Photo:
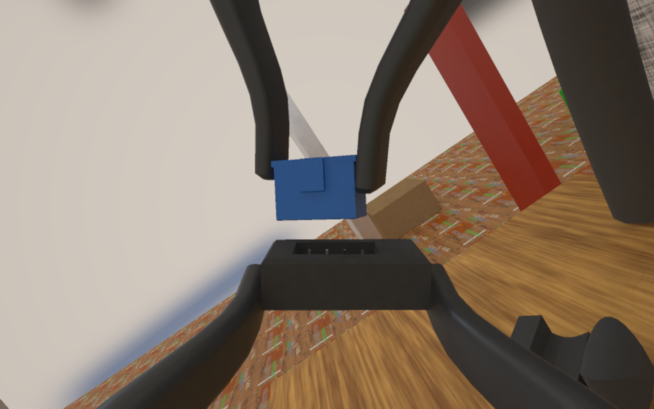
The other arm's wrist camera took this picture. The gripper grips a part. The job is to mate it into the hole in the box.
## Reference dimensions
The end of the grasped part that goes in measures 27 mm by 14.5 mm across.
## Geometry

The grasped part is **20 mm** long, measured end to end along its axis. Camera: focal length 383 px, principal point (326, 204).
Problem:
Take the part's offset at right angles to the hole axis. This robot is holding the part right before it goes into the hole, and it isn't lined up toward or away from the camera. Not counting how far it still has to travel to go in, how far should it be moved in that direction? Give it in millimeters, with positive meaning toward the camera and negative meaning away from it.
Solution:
+3.6 mm
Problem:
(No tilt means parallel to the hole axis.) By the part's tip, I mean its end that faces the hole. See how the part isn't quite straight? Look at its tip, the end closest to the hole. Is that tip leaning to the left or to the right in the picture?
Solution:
Right
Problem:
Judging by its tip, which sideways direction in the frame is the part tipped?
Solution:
Right
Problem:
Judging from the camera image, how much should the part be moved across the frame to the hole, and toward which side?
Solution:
4.4 mm toward the right
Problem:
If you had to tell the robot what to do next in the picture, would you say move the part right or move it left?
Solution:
I'd say move it right.
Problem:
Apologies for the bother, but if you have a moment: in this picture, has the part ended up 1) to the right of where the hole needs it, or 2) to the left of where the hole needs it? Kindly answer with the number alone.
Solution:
2
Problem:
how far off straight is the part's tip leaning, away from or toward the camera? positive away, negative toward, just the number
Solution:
-8°
